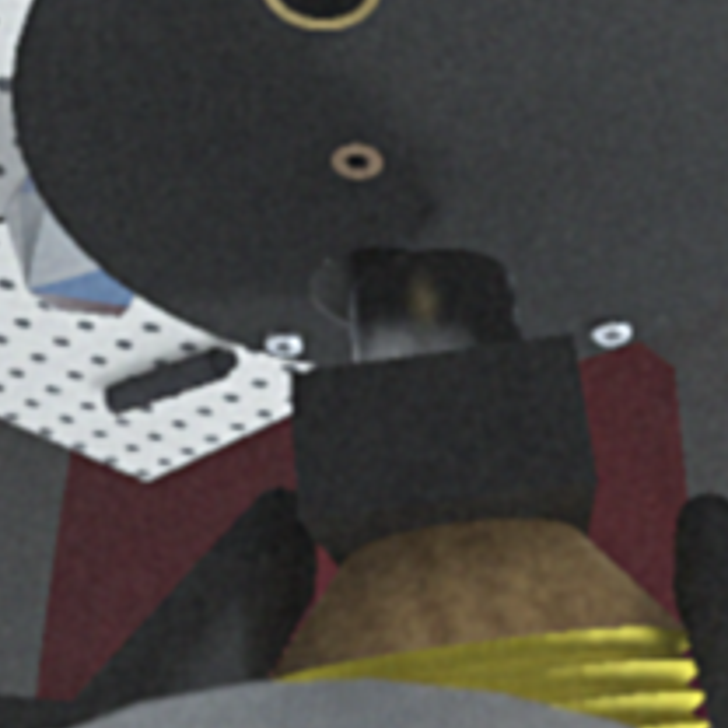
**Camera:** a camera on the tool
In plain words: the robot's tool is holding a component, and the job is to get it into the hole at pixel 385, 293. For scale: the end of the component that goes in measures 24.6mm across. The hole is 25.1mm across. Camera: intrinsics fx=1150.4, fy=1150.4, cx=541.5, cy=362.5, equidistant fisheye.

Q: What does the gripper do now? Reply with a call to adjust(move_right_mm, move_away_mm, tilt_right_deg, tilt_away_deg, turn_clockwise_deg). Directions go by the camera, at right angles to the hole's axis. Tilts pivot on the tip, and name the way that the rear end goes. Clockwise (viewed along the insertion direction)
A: adjust(-7.1, 21.7, -7, -8, 0)
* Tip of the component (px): [430, 285]
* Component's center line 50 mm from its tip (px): [471, 618]
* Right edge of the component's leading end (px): [507, 279]
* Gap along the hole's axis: 13.3 mm
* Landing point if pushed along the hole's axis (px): [432, 216]
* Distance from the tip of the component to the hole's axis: 22.8 mm
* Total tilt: 11°
